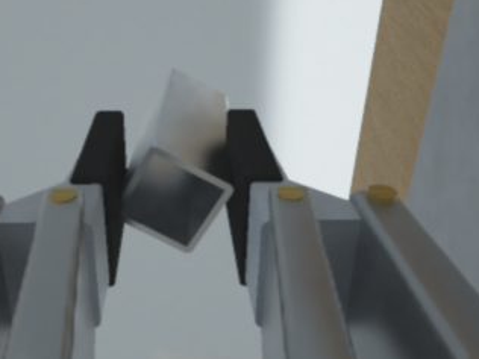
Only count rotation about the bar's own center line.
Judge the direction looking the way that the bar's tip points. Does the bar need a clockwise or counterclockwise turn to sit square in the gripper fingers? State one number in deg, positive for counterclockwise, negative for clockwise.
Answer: 29

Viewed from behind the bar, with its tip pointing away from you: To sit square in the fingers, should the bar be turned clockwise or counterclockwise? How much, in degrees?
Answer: counterclockwise, 29 deg
